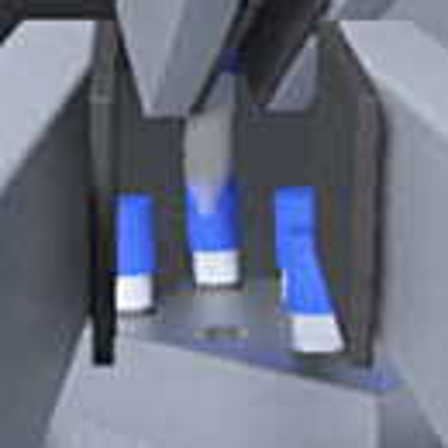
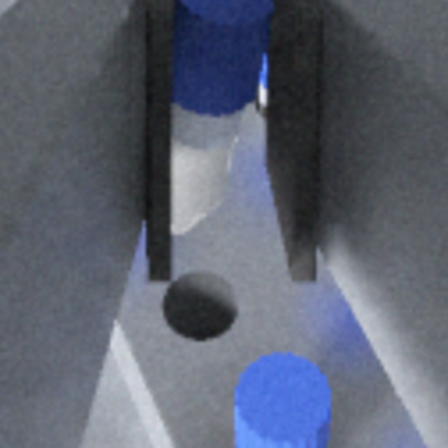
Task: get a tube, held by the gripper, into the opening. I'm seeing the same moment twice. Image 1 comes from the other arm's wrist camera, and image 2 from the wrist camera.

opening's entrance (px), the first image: (219, 333)
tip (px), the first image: (205, 215)
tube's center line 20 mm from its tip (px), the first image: (210, 100)
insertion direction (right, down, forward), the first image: [0.06, 0.99, 0.13]
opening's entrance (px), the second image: (200, 305)
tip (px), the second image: (179, 227)
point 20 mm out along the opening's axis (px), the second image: (196, 226)
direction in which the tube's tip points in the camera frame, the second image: [-0.11, 0.71, 0.70]
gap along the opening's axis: 21.6 mm
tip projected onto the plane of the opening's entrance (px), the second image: (185, 313)
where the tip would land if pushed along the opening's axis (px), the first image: (211, 336)

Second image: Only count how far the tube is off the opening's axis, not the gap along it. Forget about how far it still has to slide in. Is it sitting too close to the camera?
Yes

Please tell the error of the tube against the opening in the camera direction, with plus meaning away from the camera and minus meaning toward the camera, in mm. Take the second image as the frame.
-0.9 mm

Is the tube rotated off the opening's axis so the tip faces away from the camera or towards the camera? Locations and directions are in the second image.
towards

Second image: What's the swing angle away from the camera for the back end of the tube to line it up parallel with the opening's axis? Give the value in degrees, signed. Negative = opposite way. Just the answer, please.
-8.5

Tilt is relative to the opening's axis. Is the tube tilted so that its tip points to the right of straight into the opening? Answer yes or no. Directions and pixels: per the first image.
no
